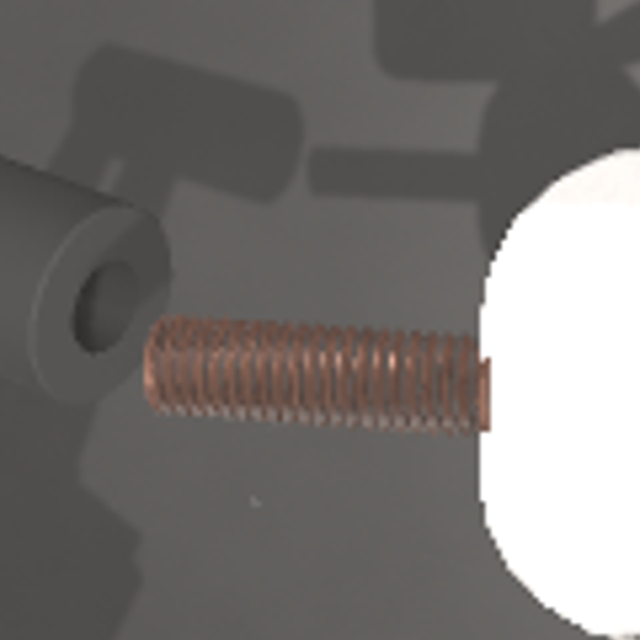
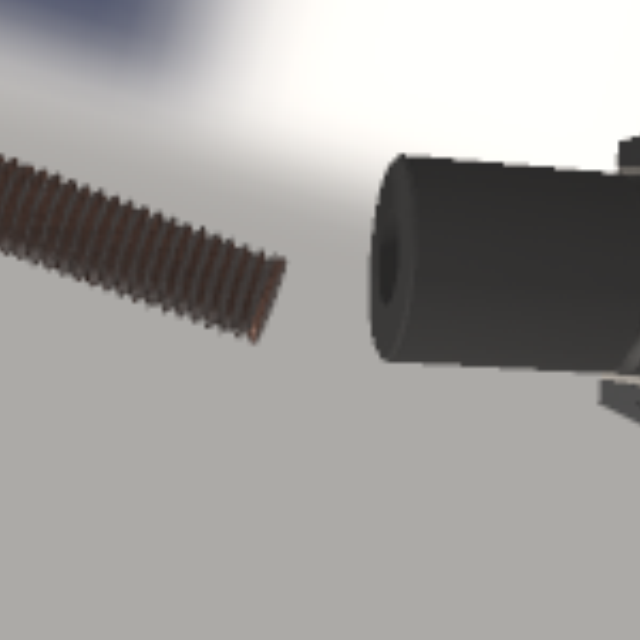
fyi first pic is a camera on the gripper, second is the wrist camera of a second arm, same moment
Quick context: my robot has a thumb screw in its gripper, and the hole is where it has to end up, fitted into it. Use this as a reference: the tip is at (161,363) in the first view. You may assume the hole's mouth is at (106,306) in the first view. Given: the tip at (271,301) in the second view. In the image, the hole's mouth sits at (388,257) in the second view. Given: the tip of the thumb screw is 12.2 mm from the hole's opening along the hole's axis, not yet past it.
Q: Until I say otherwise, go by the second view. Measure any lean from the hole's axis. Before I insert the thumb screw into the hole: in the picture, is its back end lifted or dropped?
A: Lifted
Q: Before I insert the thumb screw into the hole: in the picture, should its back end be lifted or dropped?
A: Dropped
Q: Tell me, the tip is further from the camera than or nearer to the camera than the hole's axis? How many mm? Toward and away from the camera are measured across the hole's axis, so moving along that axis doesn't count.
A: nearer, 1 mm
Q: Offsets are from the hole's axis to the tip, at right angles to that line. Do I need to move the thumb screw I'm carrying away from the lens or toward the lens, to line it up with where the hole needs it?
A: I need to move it away from the lens.
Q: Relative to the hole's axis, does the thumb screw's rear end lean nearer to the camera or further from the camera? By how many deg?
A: further, 11.8°
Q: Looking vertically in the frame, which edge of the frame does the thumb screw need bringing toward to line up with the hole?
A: The top edge
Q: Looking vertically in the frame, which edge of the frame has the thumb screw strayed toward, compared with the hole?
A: The bottom edge
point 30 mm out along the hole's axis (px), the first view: (342,403)
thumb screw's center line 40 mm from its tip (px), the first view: (566,392)
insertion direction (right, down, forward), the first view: [-0.82, -0.33, 0.47]
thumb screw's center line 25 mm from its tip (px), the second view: (44,219)
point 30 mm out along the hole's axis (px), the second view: (99,237)
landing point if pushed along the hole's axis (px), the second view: (387,309)
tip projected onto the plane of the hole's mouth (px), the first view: (69,325)
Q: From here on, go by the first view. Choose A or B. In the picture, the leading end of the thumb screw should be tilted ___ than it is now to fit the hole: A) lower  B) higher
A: B
